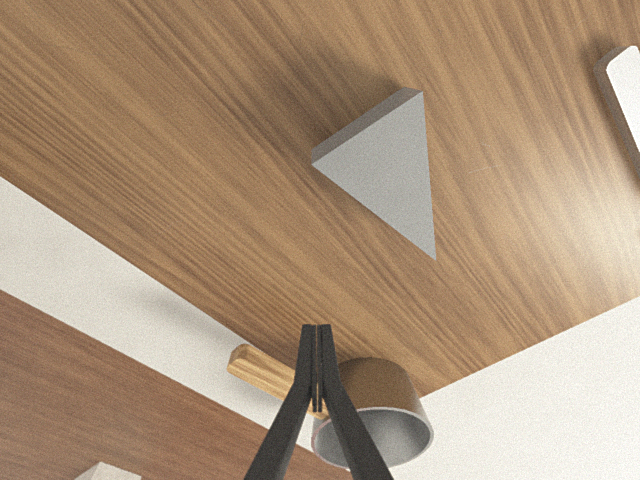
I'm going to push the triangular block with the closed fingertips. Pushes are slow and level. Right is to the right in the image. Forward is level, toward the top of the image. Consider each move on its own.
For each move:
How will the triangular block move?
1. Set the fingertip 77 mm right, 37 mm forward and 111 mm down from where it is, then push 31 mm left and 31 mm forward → It slides, and turns counterclockwise by about 20° (seen from above).
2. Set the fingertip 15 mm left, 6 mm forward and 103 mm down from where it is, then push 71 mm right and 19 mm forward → It slides, and turns counterclockwise by about 30° (seen from above).
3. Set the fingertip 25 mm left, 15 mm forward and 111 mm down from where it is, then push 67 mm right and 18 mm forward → It slides, and turns clockwise by about 15° (seen from above).
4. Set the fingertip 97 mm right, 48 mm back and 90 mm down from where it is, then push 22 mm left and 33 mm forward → It slides along with almost no turn.
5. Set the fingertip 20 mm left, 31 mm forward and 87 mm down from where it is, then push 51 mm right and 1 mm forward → It slides, and turns clockwise by about 20° (seen from above).
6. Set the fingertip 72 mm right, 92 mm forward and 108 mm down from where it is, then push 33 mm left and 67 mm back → It slides, and turns counterclockwise by about 30° (seen from above).
